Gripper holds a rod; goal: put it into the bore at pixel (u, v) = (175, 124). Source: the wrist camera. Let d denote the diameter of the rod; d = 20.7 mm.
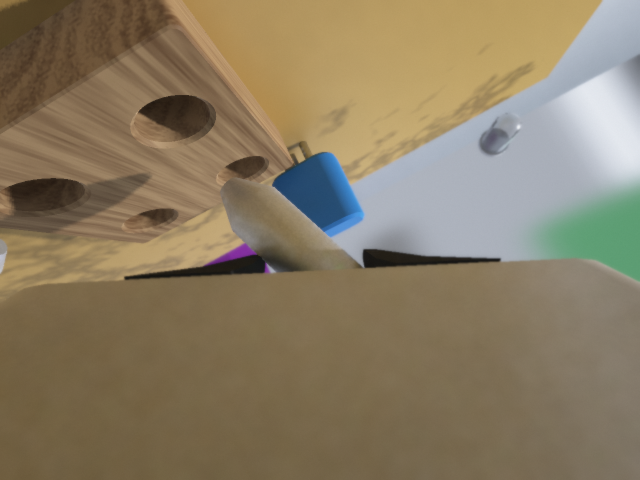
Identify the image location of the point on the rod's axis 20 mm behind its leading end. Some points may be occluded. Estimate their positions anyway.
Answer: (270, 224)
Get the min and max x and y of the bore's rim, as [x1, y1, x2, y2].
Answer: [136, 98, 211, 145]
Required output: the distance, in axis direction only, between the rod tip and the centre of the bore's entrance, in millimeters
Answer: 16
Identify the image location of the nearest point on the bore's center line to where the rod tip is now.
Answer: (194, 170)
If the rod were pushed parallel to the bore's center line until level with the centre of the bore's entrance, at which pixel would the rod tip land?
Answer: (212, 147)
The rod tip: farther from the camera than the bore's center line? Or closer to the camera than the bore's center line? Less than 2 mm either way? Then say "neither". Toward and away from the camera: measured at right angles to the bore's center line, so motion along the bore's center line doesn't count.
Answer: Farther
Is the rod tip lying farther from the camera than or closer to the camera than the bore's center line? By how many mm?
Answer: 19 mm farther
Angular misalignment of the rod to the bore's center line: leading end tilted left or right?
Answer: Left
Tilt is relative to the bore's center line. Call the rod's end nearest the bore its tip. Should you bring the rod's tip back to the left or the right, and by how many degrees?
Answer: The right, 22°
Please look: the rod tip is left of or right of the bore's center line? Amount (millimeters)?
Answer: 8 mm right
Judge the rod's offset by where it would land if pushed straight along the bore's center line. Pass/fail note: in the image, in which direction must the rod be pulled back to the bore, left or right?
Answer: Left
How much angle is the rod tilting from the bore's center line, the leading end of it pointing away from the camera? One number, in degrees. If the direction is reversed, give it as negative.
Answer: 4
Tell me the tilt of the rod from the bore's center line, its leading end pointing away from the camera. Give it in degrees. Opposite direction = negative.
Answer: 4
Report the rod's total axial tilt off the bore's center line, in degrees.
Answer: 23
